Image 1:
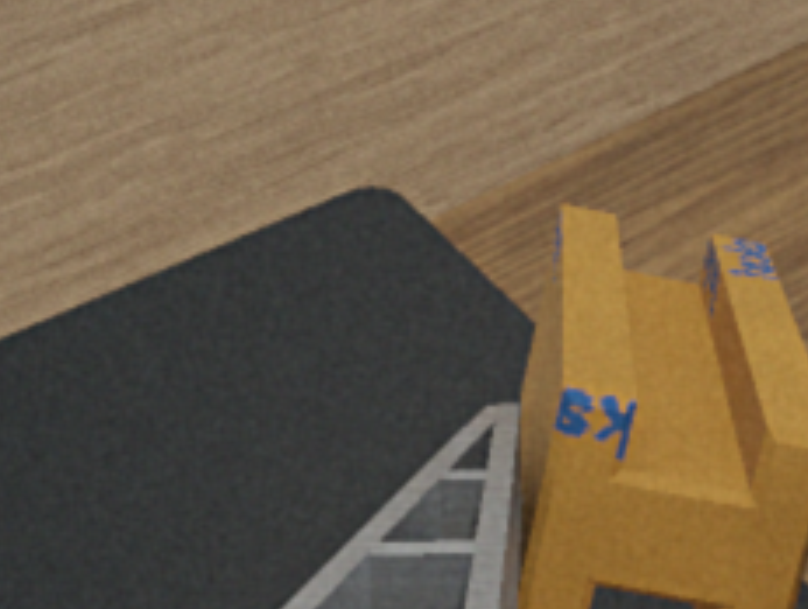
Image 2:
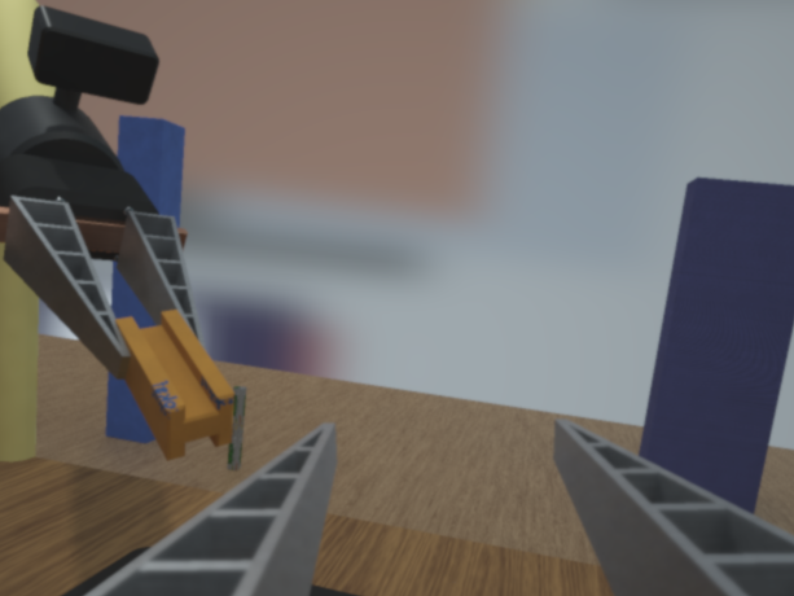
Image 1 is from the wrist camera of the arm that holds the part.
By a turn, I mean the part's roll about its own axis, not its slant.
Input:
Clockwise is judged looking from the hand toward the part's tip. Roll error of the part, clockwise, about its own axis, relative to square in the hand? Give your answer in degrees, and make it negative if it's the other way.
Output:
13

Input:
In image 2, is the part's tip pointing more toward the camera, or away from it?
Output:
Toward

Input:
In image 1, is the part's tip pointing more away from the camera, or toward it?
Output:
Away

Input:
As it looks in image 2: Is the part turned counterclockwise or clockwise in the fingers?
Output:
Counterclockwise
